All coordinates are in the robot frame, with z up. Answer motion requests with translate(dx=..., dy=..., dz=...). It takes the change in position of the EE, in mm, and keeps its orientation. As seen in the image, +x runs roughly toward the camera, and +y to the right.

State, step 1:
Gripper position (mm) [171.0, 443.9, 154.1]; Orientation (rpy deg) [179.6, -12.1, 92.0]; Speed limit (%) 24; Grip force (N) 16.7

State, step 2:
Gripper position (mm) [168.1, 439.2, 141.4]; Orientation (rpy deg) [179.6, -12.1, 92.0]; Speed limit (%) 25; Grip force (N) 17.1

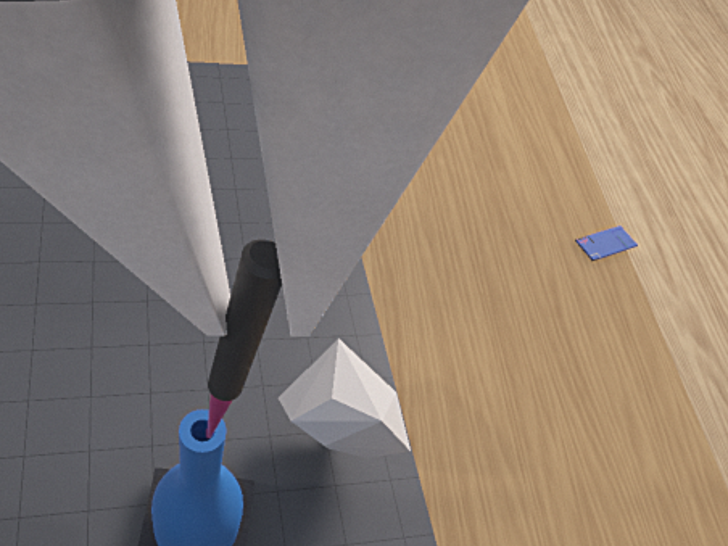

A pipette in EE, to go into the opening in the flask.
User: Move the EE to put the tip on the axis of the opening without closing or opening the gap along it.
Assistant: translate(dx=-2.7, dy=-1.9, dz=0.0)

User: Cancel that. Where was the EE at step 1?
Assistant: [171.0, 443.9, 154.1]

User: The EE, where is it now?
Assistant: [168.1, 439.2, 141.4]

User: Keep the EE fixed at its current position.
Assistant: translate(dx=0.0, dy=0.0, dz=0.0)
